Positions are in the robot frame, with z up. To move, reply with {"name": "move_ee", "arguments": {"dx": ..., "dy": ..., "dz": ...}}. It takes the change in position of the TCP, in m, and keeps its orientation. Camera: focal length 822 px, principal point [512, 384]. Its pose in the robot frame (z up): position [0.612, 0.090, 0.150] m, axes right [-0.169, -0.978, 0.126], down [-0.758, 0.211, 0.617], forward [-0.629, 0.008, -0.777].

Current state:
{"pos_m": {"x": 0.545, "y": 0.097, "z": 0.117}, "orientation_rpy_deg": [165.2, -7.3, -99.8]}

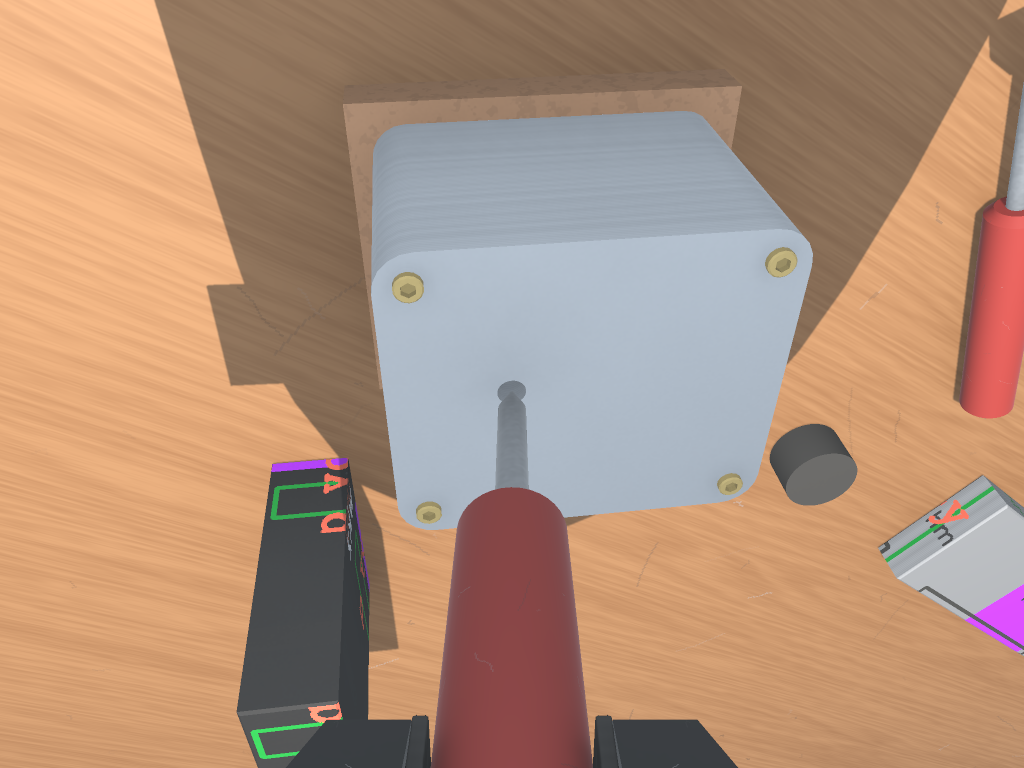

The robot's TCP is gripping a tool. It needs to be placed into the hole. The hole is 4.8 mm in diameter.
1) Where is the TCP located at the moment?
{"x": 0.545, "y": 0.097, "z": 0.117}
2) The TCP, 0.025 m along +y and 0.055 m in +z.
{"name": "move_ee", "arguments": {"dx": 0.000, "dy": 0.025, "dz": 0.055}}
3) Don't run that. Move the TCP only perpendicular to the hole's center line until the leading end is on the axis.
{"name": "move_ee", "arguments": {"dx": 0.000, "dy": 0.000, "dz": 0.000}}
